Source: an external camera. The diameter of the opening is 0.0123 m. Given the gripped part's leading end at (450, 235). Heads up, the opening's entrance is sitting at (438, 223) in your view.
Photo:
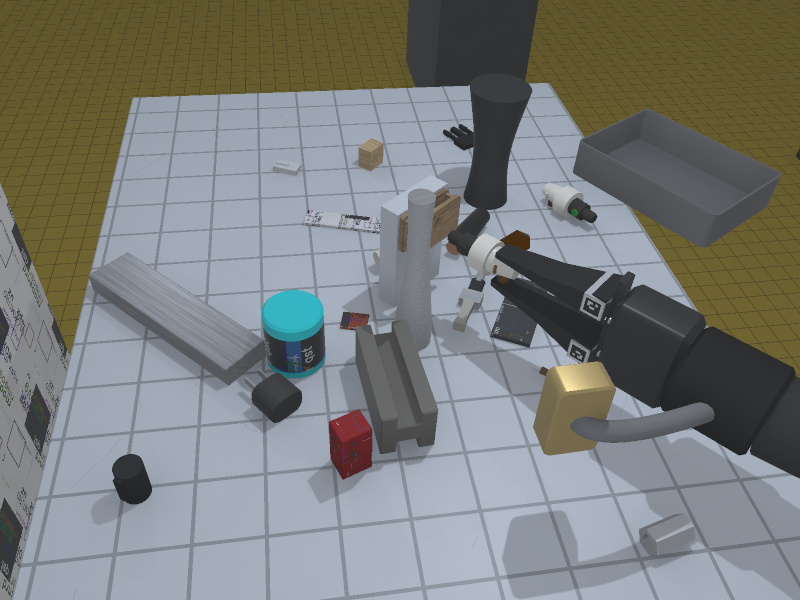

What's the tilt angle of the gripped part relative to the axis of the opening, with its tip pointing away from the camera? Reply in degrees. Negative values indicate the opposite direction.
0

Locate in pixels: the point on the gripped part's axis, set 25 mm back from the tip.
(474, 248)

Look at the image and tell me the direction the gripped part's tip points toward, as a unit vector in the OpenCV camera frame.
[-0.75, -0.47, 0.46]

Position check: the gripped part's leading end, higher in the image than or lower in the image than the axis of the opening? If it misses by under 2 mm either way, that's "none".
lower

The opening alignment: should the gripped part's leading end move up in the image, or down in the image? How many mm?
3.5 mm up

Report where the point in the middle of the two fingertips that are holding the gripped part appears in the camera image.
(497, 264)

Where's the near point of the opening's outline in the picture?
(435, 221)

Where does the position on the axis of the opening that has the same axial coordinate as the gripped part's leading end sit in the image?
(452, 231)

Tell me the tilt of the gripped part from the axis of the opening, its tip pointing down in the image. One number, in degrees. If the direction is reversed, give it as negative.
0

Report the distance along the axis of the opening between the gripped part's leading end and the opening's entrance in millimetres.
15.0 mm

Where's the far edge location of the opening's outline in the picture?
(441, 225)
